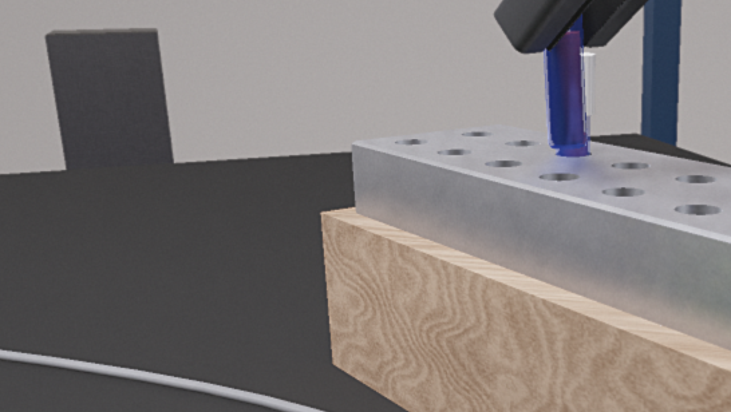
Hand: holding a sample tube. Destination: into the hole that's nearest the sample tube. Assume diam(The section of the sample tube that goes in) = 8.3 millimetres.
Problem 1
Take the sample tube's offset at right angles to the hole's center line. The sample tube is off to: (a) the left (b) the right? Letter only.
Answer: b
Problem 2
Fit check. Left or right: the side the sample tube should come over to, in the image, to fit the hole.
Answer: Left
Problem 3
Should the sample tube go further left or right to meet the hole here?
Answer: left
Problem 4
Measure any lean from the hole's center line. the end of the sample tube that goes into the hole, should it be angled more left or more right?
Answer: left
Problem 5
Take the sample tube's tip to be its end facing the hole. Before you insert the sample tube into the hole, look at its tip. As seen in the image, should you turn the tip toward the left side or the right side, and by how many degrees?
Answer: The left side, 3 degrees
